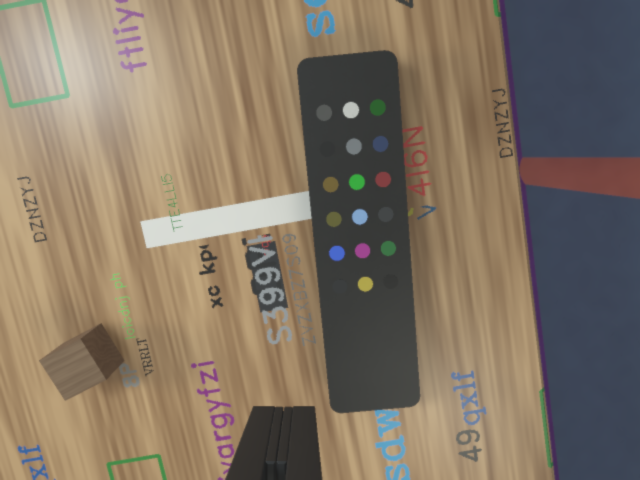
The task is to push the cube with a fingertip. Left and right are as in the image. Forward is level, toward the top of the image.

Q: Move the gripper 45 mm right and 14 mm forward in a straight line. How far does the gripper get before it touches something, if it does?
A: All the way
